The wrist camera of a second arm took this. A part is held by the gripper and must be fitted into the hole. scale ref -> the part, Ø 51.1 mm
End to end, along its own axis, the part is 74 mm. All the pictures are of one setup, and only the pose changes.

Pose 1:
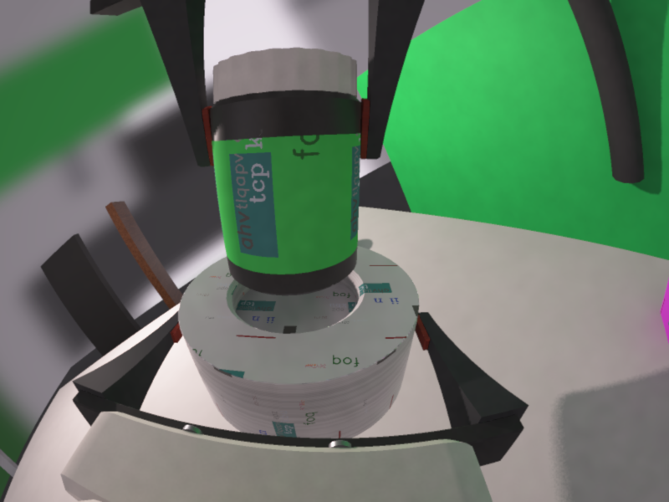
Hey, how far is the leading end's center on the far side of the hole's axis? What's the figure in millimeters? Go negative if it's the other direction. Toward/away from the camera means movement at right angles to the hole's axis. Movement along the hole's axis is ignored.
0.0
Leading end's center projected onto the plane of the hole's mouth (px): (294,286)

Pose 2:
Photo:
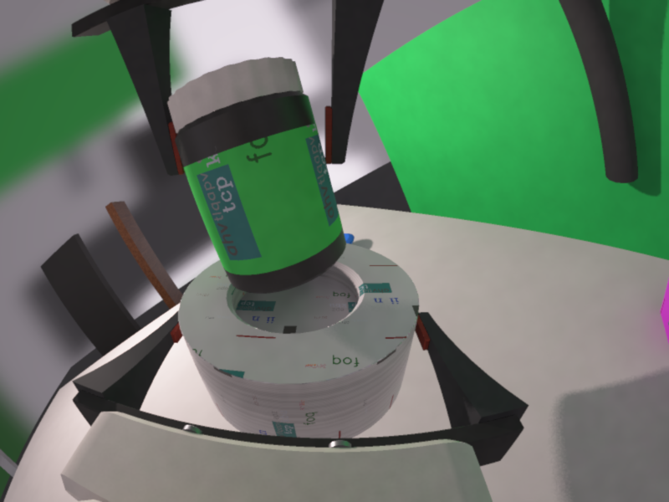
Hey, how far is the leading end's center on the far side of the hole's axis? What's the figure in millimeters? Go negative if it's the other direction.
5.0
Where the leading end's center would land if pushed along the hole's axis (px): (289,281)
